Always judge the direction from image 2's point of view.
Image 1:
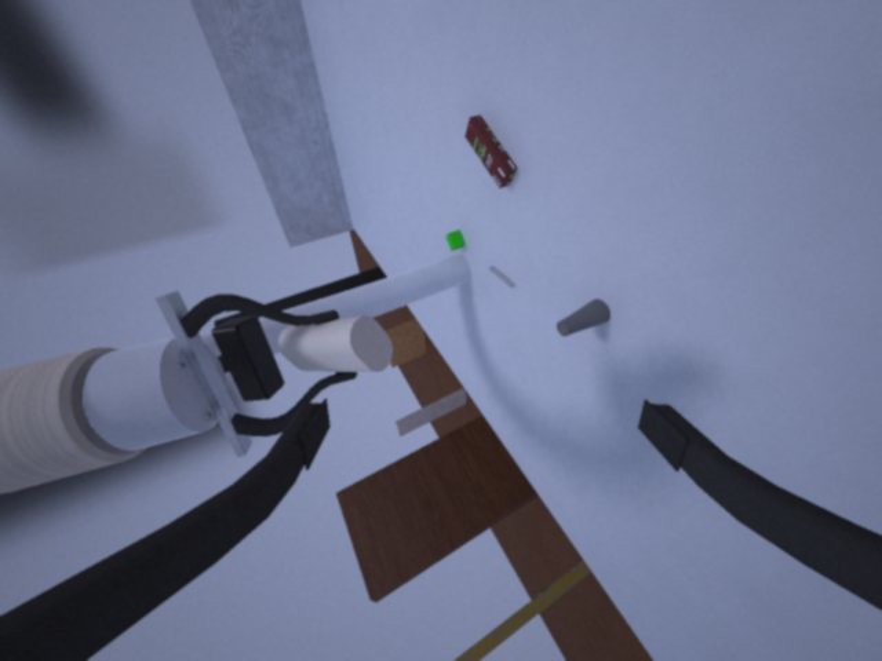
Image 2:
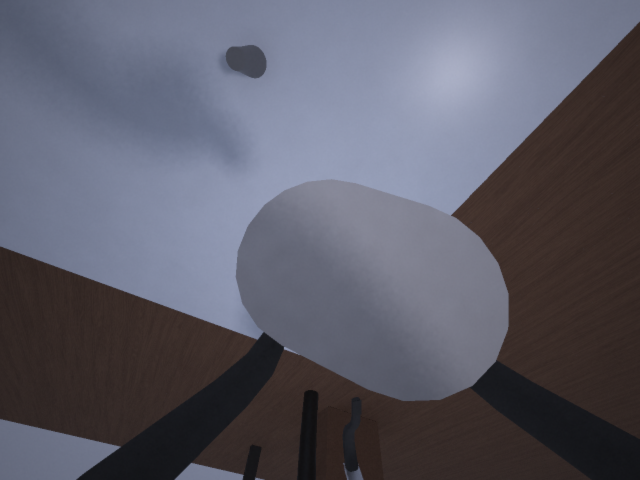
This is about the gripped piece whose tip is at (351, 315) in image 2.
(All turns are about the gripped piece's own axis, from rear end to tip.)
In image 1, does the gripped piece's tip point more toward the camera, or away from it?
toward
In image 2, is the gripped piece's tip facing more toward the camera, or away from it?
away
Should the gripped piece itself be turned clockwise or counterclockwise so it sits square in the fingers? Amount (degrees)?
counterclockwise, 24°
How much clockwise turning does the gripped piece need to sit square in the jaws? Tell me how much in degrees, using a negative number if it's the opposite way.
-24
